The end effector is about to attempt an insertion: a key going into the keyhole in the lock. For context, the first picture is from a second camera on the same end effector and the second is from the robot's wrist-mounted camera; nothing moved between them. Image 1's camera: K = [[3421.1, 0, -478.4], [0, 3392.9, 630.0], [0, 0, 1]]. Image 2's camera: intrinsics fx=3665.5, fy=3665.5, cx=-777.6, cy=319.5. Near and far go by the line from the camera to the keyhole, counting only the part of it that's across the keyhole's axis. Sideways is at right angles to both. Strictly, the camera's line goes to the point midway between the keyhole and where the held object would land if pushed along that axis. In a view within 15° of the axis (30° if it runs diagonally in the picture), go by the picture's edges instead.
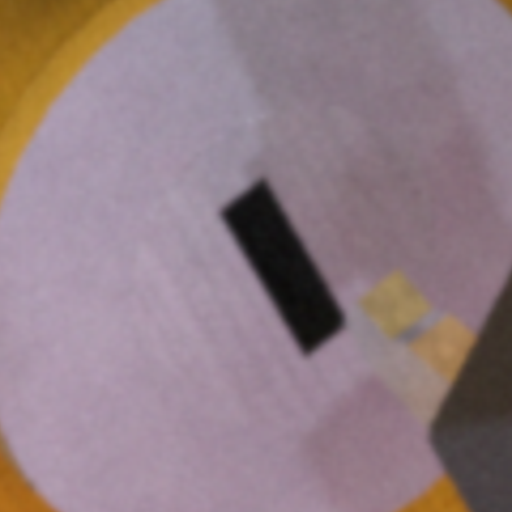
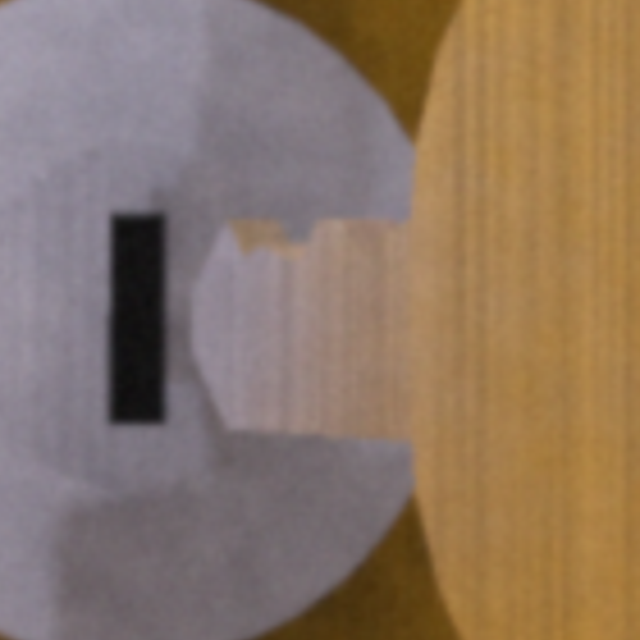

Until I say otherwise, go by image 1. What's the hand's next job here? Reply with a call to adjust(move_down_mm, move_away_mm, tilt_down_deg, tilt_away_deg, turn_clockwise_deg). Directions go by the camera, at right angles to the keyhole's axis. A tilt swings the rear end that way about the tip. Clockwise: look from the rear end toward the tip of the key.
adjust(0.0, 0.0, 0, 0, 0)
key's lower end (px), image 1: (377, 328)
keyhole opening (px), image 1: (284, 268)
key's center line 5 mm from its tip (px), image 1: (443, 371)
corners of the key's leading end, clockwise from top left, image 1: (344, 322), (385, 291), (410, 334), (369, 365)
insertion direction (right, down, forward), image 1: [-0.29, -0.41, 0.86]
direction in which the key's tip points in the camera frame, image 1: [-0.29, -0.41, 0.86]
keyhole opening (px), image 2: (136, 318)
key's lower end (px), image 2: (217, 320)
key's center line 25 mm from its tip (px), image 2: (557, 320)
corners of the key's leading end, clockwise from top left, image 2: (192, 288), (242, 288), (242, 351), (192, 351)
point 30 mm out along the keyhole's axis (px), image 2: (513, 319)
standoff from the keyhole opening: 0.76 cm
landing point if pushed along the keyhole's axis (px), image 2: (137, 319)
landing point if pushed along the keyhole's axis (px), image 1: (285, 268)
